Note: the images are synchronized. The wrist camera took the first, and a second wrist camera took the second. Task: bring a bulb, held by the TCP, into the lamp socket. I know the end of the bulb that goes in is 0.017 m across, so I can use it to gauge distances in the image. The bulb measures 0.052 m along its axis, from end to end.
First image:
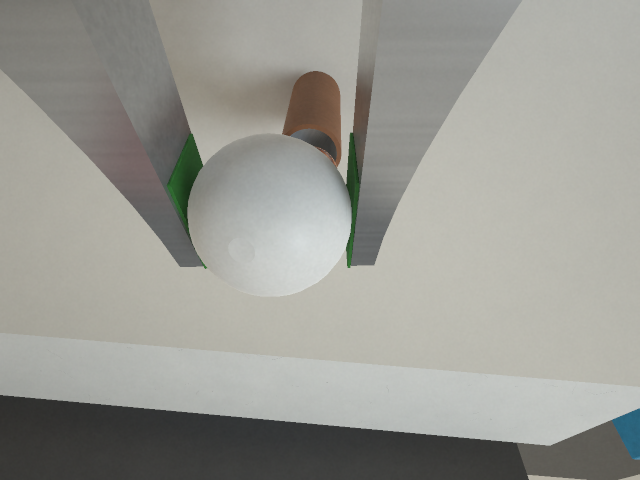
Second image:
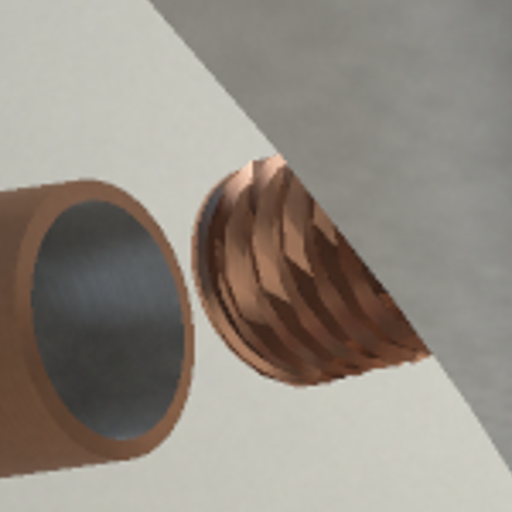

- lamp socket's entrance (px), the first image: (310, 153)
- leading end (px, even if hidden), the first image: (311, 173)
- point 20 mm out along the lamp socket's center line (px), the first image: (306, 190)
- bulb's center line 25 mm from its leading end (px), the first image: (288, 199)
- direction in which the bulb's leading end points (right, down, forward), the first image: [0.19, -0.41, 0.89]
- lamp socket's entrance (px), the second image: (115, 319)
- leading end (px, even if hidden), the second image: (286, 275)
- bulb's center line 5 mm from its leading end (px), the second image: (339, 259)
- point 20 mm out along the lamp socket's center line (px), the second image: (389, 280)
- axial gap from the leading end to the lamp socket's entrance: 13 mm
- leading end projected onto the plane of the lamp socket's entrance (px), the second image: (112, 300)
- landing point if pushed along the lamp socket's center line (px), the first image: (313, 151)

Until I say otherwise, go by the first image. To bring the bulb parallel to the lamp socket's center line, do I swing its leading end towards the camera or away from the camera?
towards

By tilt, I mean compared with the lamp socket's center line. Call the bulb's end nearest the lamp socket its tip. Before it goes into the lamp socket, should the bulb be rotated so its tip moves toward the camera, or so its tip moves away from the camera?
It should be rotated so its tip moves toward the camera.

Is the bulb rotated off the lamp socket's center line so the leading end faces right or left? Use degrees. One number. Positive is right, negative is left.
10.9

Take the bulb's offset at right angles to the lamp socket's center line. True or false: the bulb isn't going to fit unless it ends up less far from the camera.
False

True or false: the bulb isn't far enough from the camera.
True

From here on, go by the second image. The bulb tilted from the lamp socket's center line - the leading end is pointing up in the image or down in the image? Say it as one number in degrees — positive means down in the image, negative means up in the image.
6.9

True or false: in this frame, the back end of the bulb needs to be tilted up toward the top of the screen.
False
